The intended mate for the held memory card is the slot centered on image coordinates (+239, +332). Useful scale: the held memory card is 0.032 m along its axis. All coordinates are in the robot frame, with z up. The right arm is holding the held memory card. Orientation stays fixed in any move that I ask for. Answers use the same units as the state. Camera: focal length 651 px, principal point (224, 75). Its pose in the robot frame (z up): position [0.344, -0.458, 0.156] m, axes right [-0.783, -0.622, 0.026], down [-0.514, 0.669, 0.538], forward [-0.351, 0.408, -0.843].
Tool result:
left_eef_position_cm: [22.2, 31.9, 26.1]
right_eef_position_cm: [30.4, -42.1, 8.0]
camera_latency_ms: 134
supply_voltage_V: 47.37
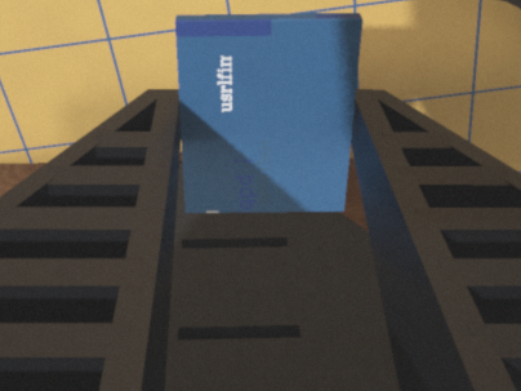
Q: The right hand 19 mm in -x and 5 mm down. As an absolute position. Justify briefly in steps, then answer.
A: Now at [30.4, -42.1, 8.0]
Move by [-1.9, 0.0, -0.5]
x: 30.4 - 1.9 = 28.5
y: -42.1 + 0.0 = -42.1
z: 8.0 - 0.5 = 7.5
=> [28.5, -42.1, 7.5]
